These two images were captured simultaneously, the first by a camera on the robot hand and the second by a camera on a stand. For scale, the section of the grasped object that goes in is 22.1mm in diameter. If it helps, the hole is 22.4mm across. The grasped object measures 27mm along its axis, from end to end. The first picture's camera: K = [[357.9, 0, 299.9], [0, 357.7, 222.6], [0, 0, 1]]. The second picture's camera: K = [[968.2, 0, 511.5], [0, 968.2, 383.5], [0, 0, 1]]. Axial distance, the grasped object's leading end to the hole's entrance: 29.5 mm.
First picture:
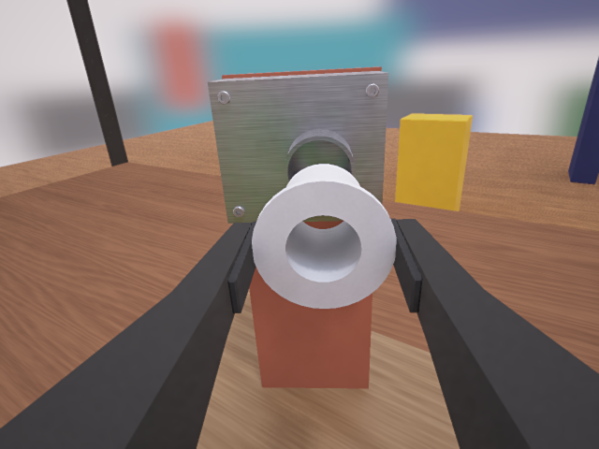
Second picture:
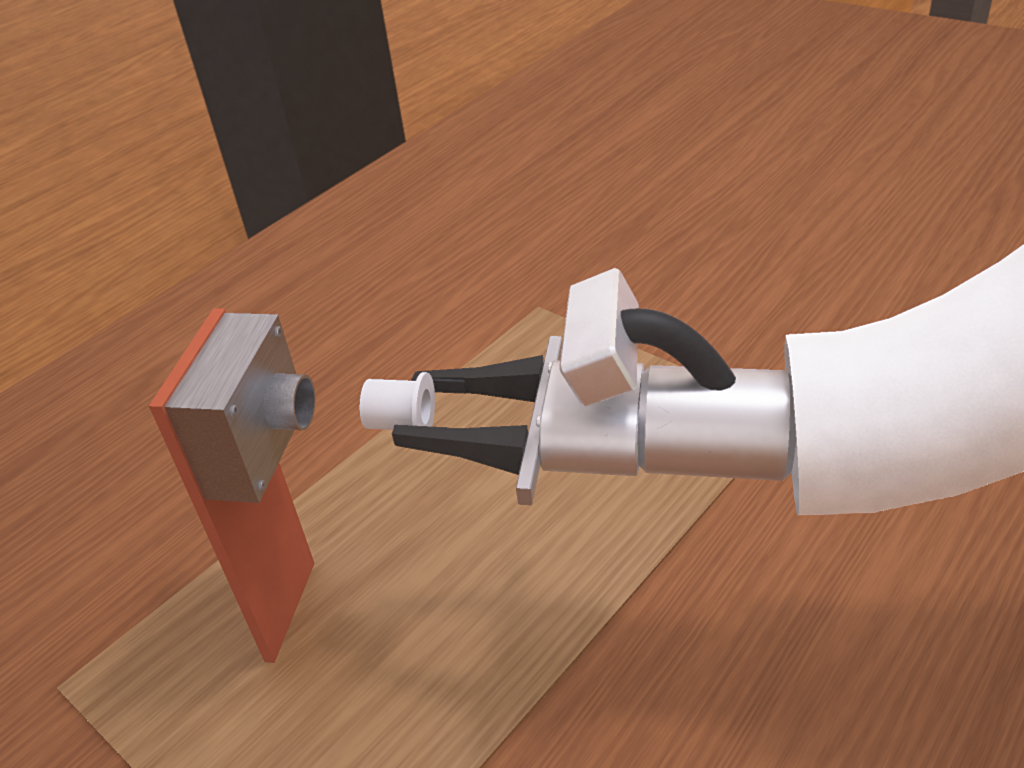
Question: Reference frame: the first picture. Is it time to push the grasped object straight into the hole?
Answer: No. Shift the grasped object 1.2 mm to the left. Then push it straight in.
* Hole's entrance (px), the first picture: [319, 172]
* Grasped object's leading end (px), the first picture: [323, 203]
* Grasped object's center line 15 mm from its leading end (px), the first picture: [323, 226]
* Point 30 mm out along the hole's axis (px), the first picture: [318, 203]
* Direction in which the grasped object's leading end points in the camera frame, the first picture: [0.06, -0.41, 0.91]
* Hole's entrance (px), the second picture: [304, 402]
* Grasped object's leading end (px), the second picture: [368, 403]
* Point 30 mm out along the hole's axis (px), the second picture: [368, 405]
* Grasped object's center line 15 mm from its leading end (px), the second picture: [400, 405]
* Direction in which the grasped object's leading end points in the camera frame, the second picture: [-0.98, -0.04, 0.19]
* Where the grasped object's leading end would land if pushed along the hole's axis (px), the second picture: [305, 401]
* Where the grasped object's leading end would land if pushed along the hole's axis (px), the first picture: [322, 172]
